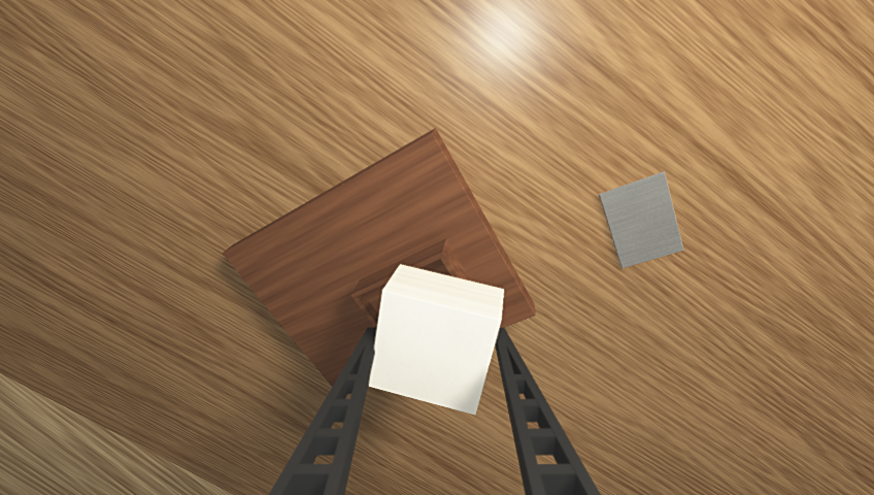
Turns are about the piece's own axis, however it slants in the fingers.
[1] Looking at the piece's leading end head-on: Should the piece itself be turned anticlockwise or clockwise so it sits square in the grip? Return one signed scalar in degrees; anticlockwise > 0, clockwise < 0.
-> -10
